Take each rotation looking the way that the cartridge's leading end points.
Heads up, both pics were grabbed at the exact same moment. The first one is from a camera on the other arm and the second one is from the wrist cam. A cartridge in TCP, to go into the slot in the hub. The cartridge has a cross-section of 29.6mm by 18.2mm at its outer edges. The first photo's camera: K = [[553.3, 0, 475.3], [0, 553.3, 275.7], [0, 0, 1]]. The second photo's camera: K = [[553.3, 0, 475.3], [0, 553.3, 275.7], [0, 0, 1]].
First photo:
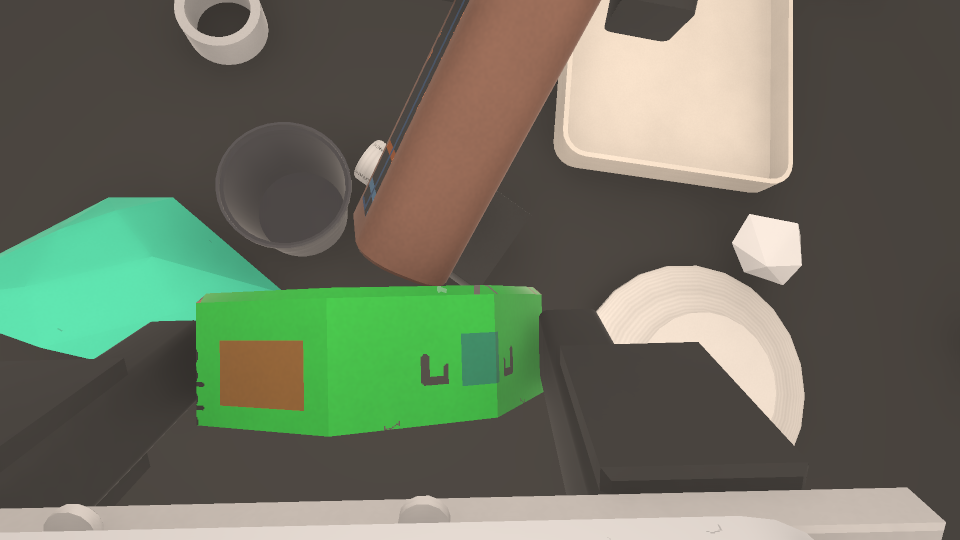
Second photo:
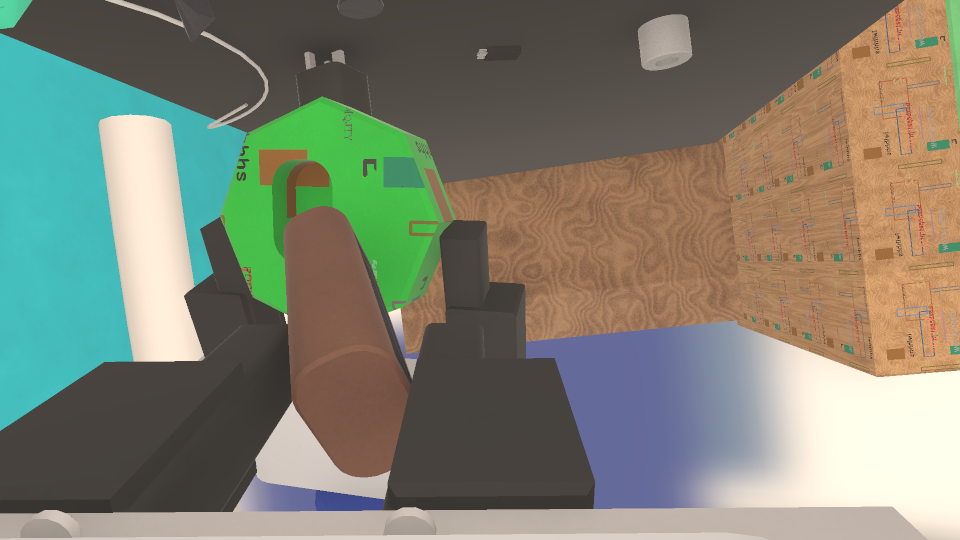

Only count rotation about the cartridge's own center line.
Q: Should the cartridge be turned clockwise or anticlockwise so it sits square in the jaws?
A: Clockwise
